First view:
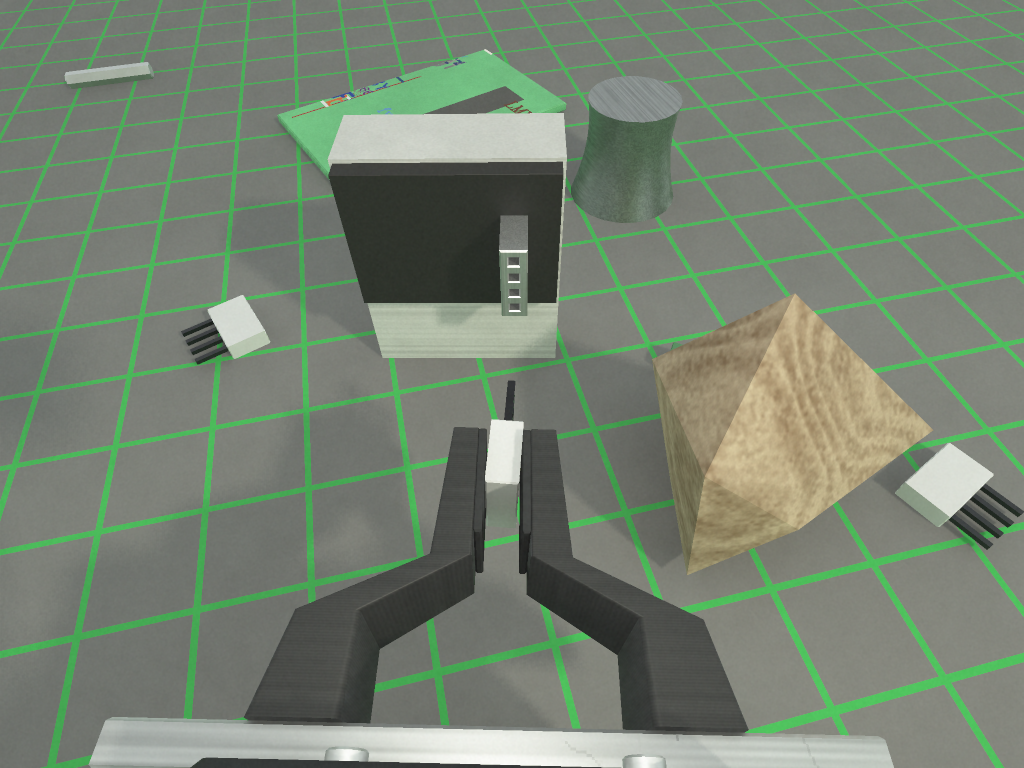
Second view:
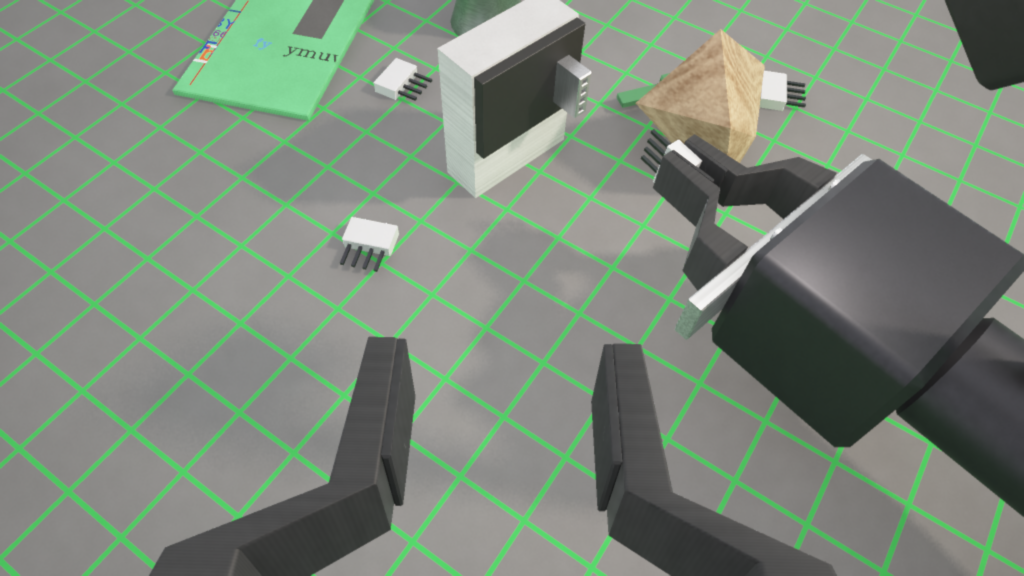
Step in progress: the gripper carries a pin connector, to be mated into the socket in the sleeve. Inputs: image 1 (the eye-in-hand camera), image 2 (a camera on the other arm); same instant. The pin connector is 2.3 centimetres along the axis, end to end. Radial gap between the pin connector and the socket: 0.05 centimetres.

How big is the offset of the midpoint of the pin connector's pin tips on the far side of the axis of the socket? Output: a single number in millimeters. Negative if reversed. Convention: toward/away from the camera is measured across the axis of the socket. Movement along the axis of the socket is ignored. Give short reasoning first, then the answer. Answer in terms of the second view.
The second view: leading end at [647, 144], socket at [583, 95]
The first view: leading end at [510, 403], socket at [514, 285]
Let g be the gap along the axis, d the offset away from the second view's camera, and s the offset downward in the second view
s ≈ -0.1 mm
In the second view it looks 32.0 mm out along the axis: 0.88 g + 0.47 d = 32.0
In the first view it looks -0.2 mm across the axis (right is positive): 0.67 d - 0.75 s = -0.2
Solving: g = 36.6 mm, d = -0.4 mm
So: -0.4
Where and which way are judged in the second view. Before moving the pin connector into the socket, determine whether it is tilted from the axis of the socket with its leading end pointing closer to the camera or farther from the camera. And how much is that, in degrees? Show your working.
If it were straight, the pin connector would be seen about 68° from end-on
It's seen about 69° from end-on
Its tail end leans 69 - 68 = 1° farther from the camera, so its leading end points closer to the camera
So: 1° closer
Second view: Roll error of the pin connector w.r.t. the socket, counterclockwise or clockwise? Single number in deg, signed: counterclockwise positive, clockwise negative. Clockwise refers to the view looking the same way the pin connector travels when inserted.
-2
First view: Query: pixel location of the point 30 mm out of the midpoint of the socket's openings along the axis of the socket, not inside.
[512, 380]
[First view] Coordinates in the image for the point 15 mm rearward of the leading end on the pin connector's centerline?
[505, 466]
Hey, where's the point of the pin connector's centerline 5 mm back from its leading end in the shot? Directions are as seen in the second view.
[655, 152]
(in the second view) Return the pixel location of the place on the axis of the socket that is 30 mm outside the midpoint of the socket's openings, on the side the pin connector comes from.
[635, 135]
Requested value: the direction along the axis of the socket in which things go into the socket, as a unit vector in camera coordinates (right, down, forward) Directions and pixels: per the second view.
[-0.66, -0.64, 0.39]
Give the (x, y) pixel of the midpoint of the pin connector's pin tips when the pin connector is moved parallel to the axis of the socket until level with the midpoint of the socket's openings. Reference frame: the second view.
[583, 95]
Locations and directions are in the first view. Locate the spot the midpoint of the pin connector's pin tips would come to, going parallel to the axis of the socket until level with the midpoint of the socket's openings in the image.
[513, 284]
